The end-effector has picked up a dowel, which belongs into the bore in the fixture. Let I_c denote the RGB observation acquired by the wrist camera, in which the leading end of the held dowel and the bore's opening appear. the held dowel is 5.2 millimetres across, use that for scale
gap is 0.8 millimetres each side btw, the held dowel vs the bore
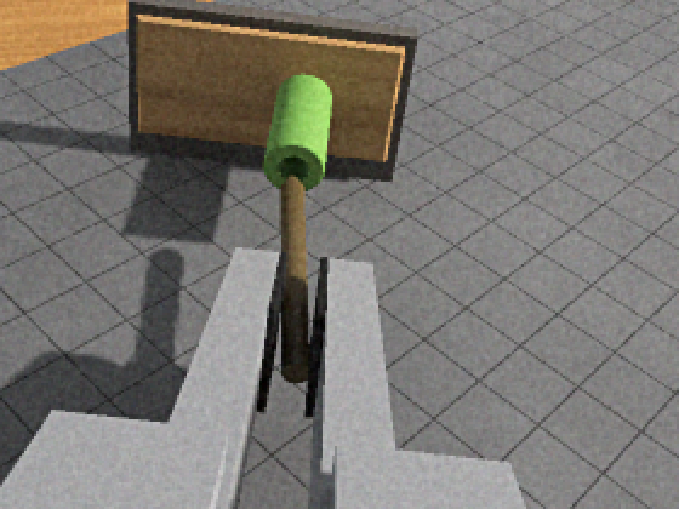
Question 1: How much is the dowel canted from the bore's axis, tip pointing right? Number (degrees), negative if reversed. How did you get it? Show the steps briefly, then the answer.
Tip at x=291, y=180
50 mm back along its center line: x=295, y=347
If it were straight, that would be at x=266, y=344
The difference has a component of 28.9 px right
At about 5.49 px/mm, that's 28.9 / 5.49 = 5.3 mm
Its rear end leans asin(5.3 / 50) = 6° that way, so its tip points left
=> -6
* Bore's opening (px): x=293, y=169
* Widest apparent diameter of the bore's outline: 30 px
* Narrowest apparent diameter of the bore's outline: 24 px
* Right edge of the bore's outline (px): x=308, y=171
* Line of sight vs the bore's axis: 37°
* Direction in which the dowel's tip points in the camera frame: [-0.05, -0.58, 0.81]
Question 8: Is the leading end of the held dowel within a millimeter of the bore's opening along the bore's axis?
No
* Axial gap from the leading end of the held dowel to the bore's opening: 3.1 mm
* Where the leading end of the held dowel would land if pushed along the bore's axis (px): x=293, y=172
